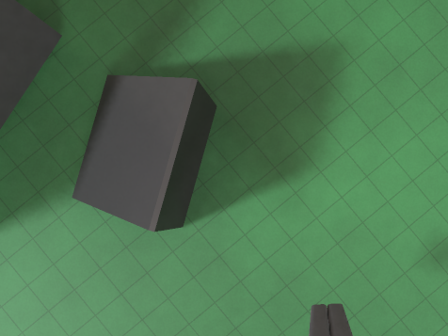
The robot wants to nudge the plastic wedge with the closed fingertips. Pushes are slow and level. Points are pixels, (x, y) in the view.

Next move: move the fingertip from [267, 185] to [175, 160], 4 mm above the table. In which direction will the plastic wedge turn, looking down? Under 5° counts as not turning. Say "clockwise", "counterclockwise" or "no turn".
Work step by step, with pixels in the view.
In the view, it goes mostly left.
The center of mass is at [151, 151]. Projected to the push's height, it's at [158, 154].
The push's line passes through the center of mass.
Pushing left, through the center of mass, slides it with almost no turn.
Answer: no turn
